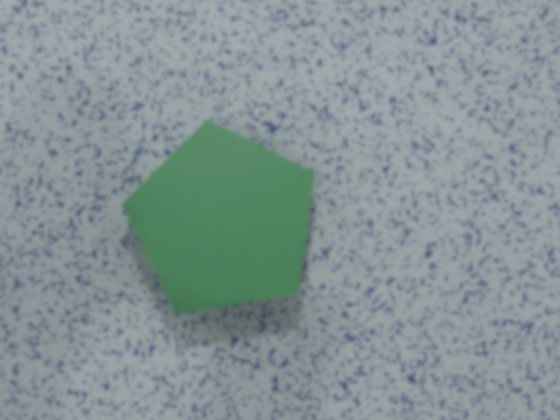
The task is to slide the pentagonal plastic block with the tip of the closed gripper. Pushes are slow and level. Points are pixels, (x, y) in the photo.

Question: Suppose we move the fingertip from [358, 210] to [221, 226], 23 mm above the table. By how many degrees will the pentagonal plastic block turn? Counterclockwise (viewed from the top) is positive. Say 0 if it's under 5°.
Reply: 0
